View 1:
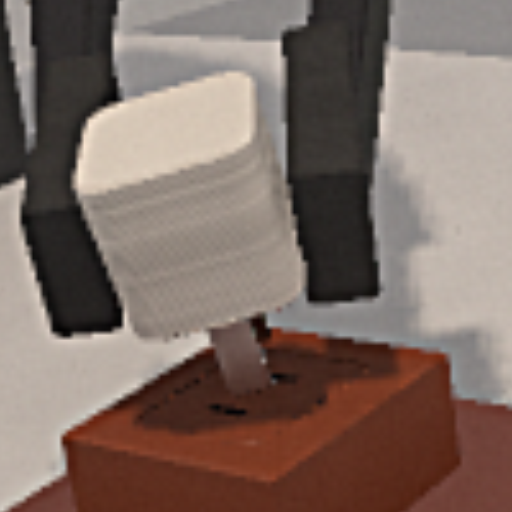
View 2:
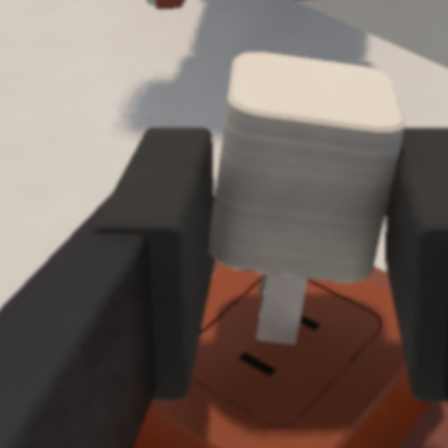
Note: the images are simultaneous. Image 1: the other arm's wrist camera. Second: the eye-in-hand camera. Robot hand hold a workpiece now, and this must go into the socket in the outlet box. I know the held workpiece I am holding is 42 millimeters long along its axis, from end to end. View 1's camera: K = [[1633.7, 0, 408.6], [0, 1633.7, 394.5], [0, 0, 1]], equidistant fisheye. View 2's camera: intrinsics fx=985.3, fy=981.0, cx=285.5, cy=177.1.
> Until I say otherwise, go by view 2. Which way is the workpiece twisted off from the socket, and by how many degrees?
Counterclockwise, 35.9°

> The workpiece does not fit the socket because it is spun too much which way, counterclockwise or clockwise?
counterclockwise

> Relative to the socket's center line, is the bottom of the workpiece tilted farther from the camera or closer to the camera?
Closer

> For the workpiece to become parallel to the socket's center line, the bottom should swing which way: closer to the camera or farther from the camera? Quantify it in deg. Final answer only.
Farther, 11.7°

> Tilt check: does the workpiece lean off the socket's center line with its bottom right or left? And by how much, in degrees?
Left, 9.1°

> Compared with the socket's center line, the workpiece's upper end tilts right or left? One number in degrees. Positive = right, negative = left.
+9.1
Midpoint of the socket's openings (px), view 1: (253, 393)
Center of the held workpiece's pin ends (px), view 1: (253, 366)
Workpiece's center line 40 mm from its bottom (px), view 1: (167, 138)
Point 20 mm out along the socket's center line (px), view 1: (233, 270)
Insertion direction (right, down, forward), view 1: [0.11, 0.91, 0.40]
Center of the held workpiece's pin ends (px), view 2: (275, 319)
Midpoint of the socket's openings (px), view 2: (280, 341)
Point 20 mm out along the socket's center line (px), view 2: (278, 252)
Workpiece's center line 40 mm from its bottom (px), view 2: (313, 97)
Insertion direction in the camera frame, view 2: [0.01, 0.80, 0.60]
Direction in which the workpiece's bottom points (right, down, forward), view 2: [-0.15, 0.89, 0.42]
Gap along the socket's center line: 4.7 mm
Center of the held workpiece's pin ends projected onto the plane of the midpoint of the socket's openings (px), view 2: (276, 338)
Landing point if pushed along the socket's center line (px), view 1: (257, 394)
